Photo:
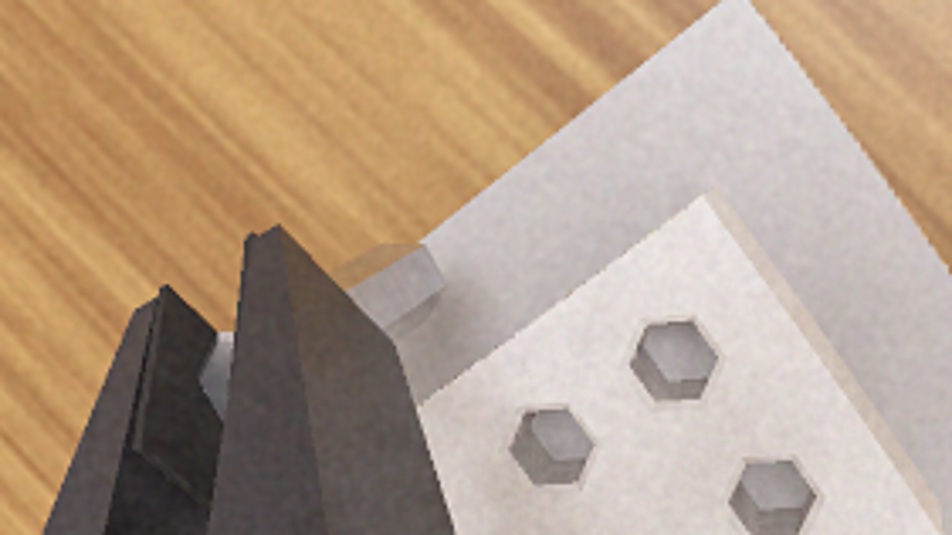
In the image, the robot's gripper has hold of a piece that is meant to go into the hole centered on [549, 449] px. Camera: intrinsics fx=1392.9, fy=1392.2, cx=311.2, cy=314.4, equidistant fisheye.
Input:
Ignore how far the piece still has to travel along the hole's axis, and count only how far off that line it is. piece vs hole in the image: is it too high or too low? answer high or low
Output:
high
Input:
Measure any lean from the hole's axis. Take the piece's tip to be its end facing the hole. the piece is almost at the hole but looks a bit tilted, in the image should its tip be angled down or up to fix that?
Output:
its tip should be angled down.
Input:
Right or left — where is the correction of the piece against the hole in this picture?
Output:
Right
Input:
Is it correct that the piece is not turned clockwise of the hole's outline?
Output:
No
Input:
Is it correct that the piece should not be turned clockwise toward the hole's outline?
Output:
Yes
